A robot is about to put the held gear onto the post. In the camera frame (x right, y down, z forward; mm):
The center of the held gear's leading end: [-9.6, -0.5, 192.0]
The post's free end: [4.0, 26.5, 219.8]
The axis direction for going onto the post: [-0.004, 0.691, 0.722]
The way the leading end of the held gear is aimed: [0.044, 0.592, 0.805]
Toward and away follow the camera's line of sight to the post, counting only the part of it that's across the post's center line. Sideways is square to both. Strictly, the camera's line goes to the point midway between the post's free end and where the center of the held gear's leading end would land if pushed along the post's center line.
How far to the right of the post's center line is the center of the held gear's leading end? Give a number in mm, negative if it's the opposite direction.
-13.7
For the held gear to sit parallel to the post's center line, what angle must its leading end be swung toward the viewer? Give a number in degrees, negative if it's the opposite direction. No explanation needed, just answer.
+7
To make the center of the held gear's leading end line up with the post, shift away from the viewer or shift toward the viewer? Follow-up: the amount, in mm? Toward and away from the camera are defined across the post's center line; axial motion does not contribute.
Toward, 0.6 mm
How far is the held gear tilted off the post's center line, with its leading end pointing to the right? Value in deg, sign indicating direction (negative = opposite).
+3
